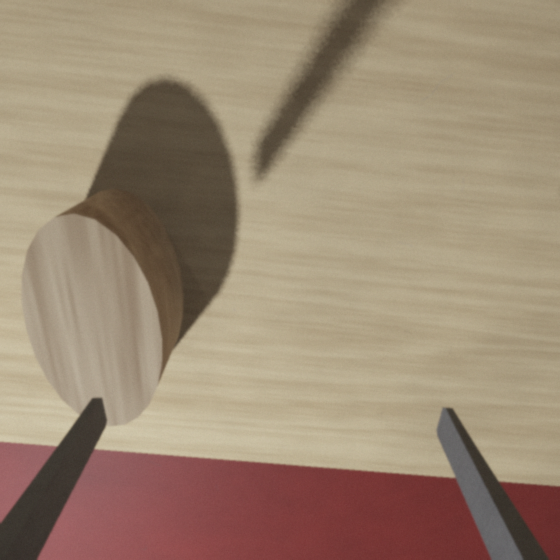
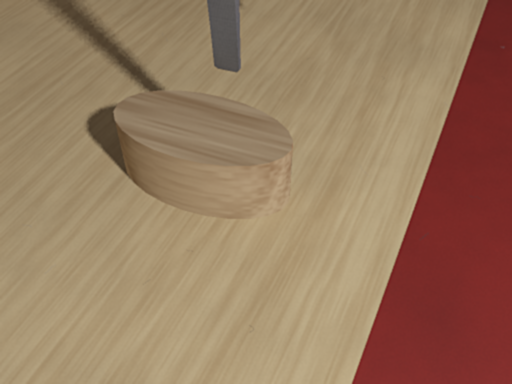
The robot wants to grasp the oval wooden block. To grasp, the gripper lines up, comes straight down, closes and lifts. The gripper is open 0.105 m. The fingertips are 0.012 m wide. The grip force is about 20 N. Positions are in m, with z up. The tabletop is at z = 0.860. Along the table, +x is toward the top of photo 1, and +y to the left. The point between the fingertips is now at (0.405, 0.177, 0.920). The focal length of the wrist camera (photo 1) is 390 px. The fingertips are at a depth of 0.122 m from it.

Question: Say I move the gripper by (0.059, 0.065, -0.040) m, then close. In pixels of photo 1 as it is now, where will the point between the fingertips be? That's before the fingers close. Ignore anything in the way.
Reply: (83, 196)

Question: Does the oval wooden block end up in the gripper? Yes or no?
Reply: No
